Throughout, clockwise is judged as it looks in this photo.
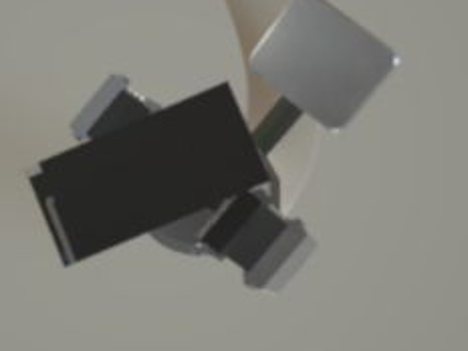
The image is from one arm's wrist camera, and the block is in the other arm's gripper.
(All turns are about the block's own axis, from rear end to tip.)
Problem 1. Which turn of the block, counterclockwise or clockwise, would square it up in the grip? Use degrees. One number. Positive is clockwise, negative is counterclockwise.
-27
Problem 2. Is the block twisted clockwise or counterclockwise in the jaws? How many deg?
clockwise, 27°
